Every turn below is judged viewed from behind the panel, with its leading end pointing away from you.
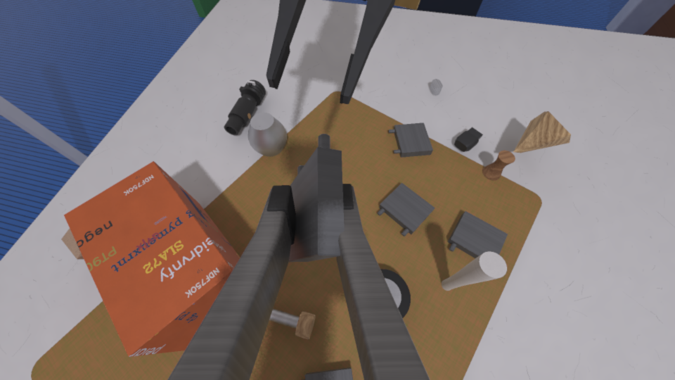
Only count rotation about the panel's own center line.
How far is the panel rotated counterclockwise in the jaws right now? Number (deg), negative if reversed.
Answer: -22
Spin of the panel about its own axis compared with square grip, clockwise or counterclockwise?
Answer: clockwise
